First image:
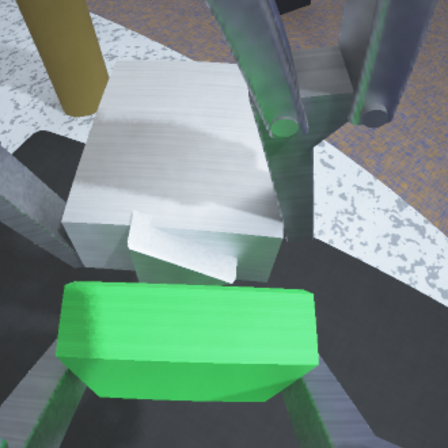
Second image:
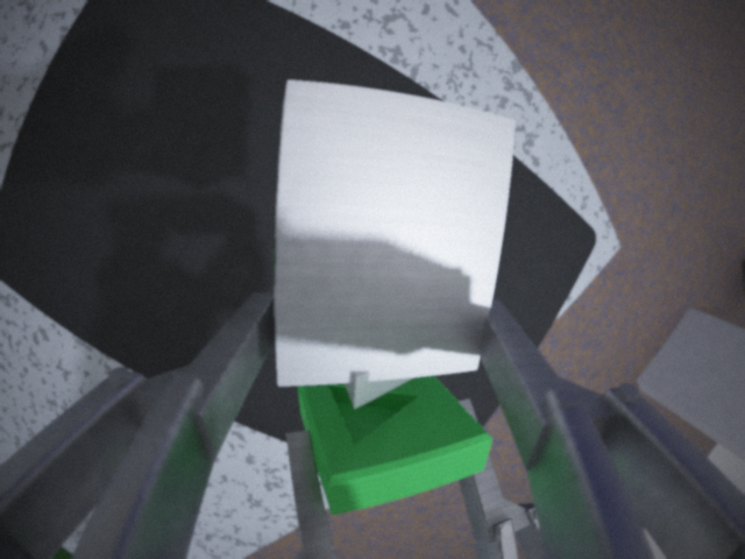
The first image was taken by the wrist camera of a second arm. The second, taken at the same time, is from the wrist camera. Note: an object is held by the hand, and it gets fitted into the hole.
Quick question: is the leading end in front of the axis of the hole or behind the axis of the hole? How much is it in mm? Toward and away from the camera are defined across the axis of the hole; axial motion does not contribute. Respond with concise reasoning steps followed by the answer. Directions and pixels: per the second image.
The second image: leading end at x=370, y=377, hole at x=367, y=405
The first image: leading end at x=168, y=277, hole at x=165, y=325
Let g be the gap along the axis, d the offset away from the second image's camera, and s the offset to the right in the second image
s ≈ 1.0 mm
In the second image it looks 8.4 mm out along the axis: 0.79 g + 0.61 d = 8.4
In the first image it looks 12.4 mm out along the axis: 0.95 g - 0.3 d + 0.11 s = 12.4
Solving: g = 12.3 mm, d = -2.1 mm
Answer: 2.1 mm in front

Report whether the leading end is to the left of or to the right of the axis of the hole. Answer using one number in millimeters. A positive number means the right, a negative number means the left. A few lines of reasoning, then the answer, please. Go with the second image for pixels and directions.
Leading end at x=370, y=377, hole at x=367, y=405
Gap along the axis ≈ 12.3 mm
Pushed straight in, it lands at x=370, y=409
Its miss has a component of 3.0 px to the right
Scale that way ≈ 3.15 px/mm
Offset = 3.0 / 3.15 = 1.0 mm
Answer: 1.0

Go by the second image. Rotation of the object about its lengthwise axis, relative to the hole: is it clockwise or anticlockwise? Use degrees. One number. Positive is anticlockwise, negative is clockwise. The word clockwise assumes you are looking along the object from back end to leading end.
-3

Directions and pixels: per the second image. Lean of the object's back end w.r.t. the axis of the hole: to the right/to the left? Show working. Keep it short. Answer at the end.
Leading end at x=370, y=377
50 mm back along its center line: x=386, y=206
If it were straight, that would be at x=371, y=206
The difference has a component of 15.1 px to the right
At about 3.95 px/mm, that's 15.1 / 3.95 = 3.8 mm
Its back end leans asin(3.8 / 50) = 4° that way, so its leading end points to the left
Answer: right
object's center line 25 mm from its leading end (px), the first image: x=179, y=200
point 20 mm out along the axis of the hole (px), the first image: x=168, y=256
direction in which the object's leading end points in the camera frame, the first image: [-0.10, 0.93, -0.35]
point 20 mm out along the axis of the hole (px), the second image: x=367, y=351
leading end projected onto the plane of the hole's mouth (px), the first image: x=166, y=322

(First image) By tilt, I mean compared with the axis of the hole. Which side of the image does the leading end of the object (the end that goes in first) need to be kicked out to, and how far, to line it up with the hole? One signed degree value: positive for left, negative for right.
-5°

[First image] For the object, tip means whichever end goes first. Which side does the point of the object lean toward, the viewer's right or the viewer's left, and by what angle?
The viewer's left, 5°
